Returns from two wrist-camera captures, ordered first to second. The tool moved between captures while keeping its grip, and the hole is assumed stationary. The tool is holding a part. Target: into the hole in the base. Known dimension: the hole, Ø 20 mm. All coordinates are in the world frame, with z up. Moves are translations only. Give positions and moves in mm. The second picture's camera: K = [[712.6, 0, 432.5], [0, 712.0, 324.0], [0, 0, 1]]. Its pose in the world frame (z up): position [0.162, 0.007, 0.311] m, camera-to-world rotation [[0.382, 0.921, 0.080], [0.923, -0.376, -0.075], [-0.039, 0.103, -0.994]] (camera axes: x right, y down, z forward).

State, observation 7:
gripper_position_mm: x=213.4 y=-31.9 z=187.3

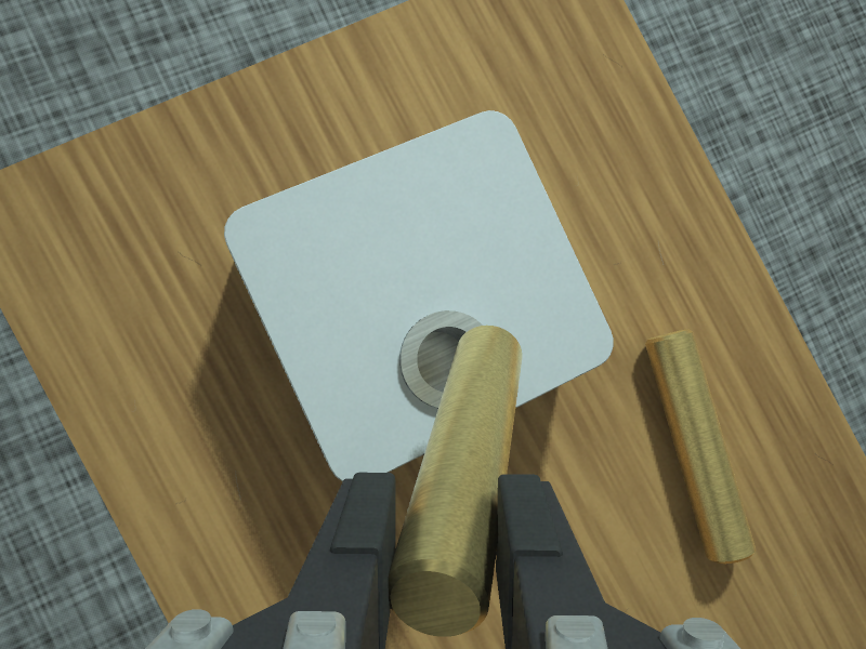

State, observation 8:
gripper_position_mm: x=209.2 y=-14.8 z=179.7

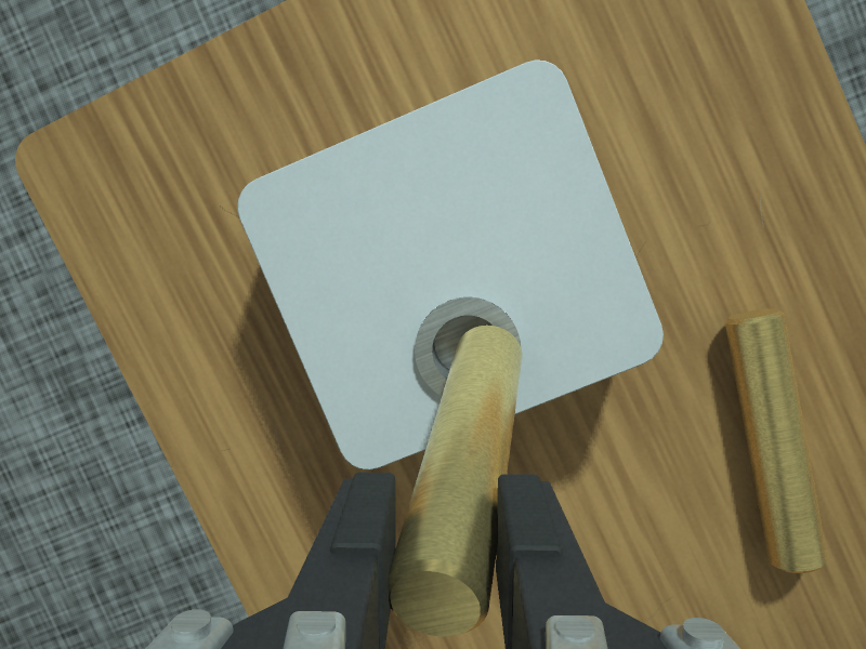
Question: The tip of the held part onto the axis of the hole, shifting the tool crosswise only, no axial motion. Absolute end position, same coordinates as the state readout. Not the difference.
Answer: x=207.5 y=-20.4 z=179.7

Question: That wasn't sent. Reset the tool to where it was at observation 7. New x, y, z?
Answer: x=213.4 y=-31.9 z=187.3
